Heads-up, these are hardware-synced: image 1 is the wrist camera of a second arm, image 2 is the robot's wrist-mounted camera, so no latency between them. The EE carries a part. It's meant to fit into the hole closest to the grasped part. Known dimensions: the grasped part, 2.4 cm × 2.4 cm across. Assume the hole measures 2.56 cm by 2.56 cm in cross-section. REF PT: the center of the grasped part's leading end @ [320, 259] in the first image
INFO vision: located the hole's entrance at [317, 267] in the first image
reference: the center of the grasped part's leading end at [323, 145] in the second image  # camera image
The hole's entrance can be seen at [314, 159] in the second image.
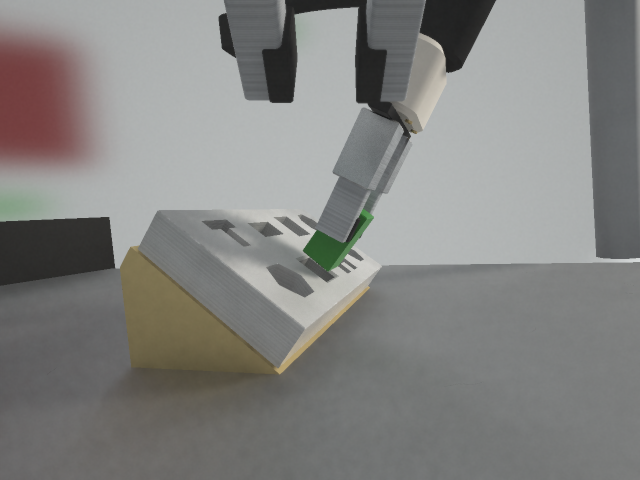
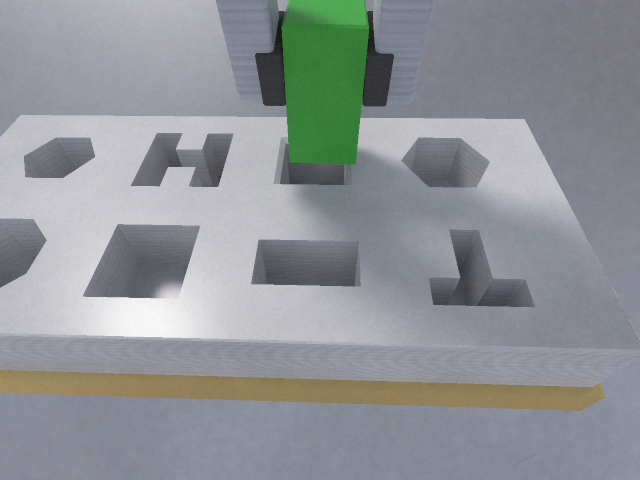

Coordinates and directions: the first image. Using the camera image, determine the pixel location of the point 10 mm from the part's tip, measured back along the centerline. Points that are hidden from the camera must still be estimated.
[328, 248]
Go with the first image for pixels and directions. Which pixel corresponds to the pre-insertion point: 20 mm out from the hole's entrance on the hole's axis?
[332, 246]
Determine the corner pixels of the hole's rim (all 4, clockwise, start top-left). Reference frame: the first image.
[298, 259], [310, 255], [336, 275], [326, 280]
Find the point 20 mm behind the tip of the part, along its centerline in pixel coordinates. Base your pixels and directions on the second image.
[324, 96]
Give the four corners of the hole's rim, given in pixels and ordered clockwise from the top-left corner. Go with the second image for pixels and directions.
[285, 139], [345, 140], [346, 181], [279, 180]
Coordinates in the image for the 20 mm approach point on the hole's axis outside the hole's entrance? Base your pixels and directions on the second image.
[312, 115]
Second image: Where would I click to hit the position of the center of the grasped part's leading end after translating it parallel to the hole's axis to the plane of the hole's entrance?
[323, 161]
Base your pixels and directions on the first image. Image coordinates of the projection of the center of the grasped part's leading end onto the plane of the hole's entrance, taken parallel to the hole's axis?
[315, 267]
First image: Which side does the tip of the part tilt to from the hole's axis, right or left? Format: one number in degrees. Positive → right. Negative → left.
-2
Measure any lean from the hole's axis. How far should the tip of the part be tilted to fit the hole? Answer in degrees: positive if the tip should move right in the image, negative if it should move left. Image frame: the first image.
+2°
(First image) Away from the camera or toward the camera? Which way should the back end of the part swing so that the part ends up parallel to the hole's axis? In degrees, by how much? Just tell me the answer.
Away, 2 degrees
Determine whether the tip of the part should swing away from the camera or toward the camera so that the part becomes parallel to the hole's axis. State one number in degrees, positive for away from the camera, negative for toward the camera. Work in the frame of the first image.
-2
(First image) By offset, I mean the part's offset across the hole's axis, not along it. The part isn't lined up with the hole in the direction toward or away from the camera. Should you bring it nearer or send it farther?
Farther
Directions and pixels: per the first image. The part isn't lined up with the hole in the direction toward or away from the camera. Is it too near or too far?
Too near
